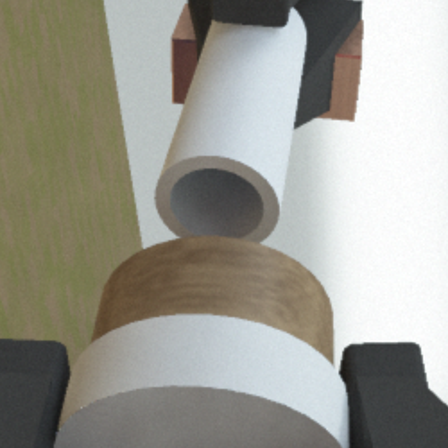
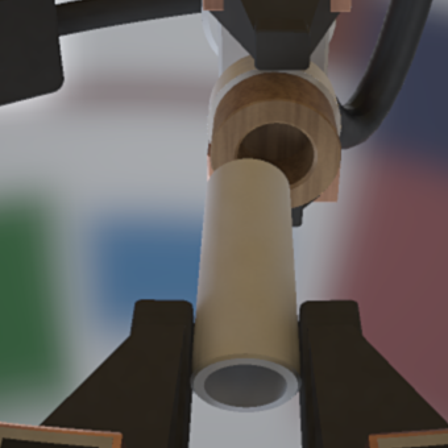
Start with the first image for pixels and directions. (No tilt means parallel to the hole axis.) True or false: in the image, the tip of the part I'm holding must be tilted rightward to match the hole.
True
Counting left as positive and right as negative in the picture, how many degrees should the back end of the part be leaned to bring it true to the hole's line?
5°
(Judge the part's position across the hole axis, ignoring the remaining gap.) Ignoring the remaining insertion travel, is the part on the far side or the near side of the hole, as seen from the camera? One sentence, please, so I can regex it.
It is on the near side.
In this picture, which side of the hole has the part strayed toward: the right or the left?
It has strayed toward the left.
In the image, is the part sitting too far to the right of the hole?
No
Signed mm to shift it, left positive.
-1.5 mm
